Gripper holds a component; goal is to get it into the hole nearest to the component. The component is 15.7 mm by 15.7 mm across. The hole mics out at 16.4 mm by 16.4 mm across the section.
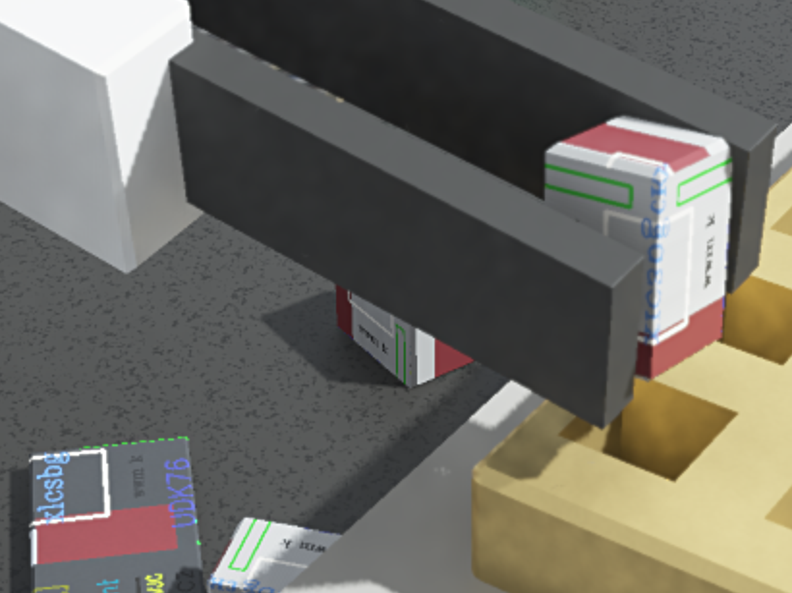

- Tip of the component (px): (631, 348)
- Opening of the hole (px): (648, 423)
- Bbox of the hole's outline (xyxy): [556, 369, 739, 482]
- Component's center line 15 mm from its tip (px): (636, 232)
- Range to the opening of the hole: 26.6 cm
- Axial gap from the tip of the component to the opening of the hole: 9.9 mm
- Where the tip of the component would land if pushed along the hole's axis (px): (627, 413)
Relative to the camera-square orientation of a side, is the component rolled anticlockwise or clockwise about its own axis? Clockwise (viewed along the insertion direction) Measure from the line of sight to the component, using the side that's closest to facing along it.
Clockwise
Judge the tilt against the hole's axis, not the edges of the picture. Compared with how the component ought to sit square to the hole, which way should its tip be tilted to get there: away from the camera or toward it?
Away from the camera
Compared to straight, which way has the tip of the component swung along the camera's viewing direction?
Toward the camera
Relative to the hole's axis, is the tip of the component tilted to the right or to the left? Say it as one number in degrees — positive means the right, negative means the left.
0.8
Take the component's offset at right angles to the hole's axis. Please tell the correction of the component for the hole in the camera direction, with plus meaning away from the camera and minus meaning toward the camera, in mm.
-1.9 mm
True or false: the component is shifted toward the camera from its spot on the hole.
False
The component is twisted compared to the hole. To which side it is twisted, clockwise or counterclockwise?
Clockwise
